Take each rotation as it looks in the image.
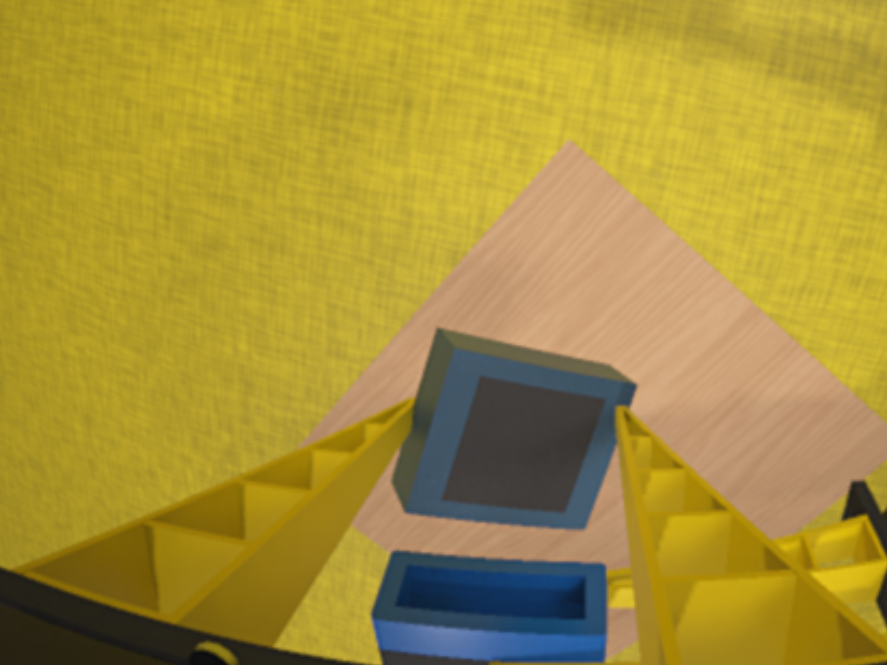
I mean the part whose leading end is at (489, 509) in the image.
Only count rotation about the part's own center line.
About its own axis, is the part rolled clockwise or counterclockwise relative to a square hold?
Counterclockwise
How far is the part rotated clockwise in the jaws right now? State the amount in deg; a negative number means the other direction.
-27.3
